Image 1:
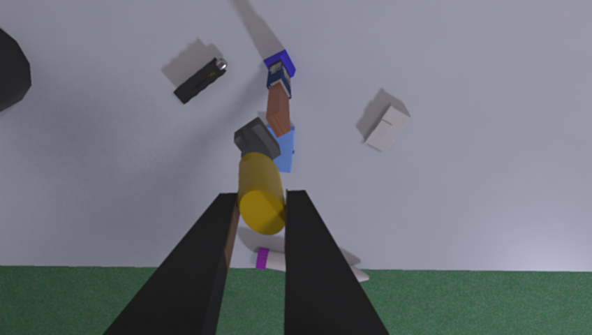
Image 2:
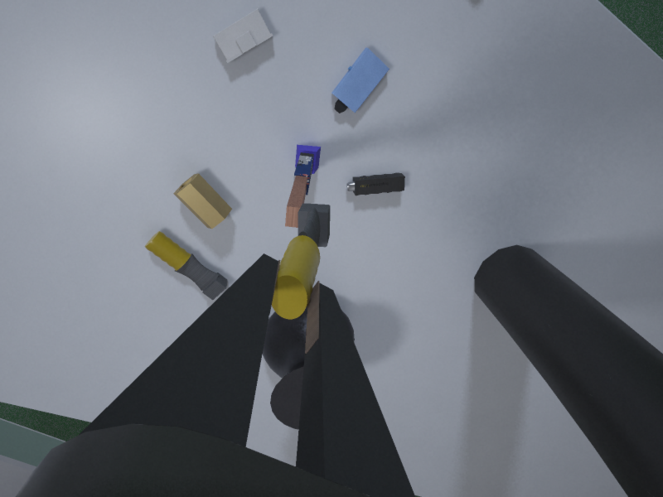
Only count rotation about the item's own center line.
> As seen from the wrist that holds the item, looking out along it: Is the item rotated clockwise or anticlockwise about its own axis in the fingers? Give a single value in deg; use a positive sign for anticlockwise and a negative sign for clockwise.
30.9

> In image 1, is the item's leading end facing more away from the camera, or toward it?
Away
